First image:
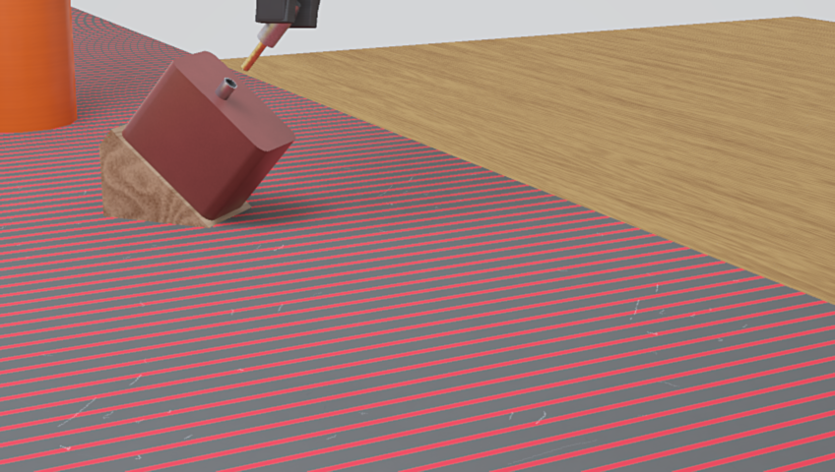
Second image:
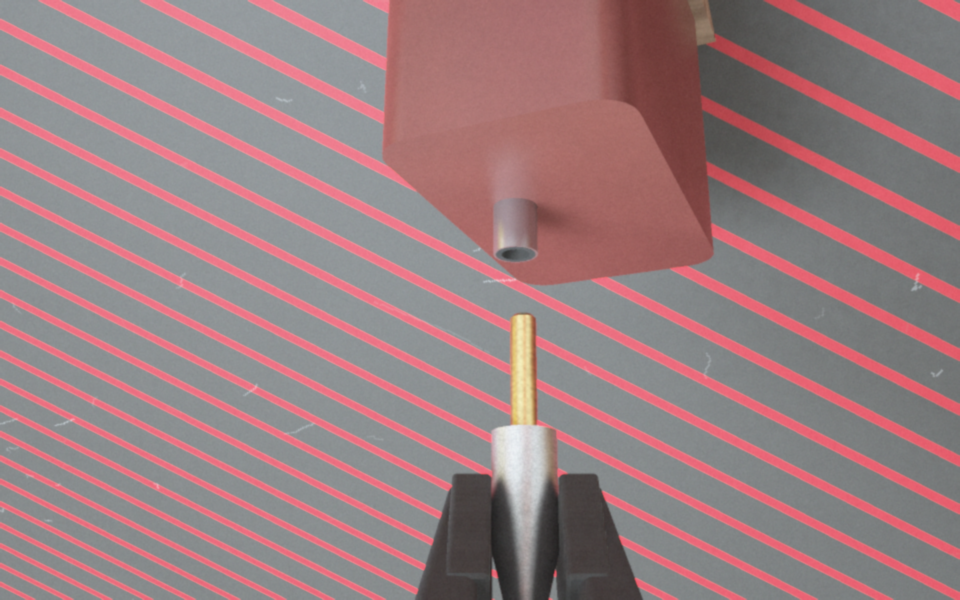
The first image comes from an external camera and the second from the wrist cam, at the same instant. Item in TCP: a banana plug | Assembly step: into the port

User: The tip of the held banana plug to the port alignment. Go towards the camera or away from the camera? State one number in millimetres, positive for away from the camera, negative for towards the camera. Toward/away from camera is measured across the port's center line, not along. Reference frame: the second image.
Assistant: -0.8

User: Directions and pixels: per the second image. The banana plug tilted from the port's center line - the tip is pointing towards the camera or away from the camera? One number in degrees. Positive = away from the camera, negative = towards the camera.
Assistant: 0
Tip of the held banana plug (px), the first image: [244, 69]
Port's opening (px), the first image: [230, 82]
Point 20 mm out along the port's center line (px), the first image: [254, 51]
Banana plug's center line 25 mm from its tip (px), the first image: [274, 29]
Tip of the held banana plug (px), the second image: [523, 315]
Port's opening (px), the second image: [515, 254]
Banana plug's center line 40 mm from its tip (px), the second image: [525, 588]
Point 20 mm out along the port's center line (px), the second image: [516, 379]
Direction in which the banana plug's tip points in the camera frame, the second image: [0.01, -0.94, 0.33]
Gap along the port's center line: 9.7 mm
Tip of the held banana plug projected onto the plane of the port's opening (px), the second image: [522, 256]
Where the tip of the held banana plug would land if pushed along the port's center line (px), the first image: [233, 84]

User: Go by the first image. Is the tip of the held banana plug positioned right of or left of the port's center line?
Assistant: Right

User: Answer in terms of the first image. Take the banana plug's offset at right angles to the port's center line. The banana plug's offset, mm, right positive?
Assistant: 1.3 mm
